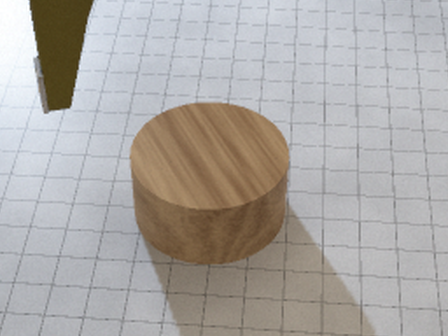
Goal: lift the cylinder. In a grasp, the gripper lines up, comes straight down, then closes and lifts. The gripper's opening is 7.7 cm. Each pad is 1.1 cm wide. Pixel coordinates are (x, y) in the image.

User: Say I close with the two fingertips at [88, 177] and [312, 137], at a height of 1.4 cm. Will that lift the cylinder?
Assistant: Yes.
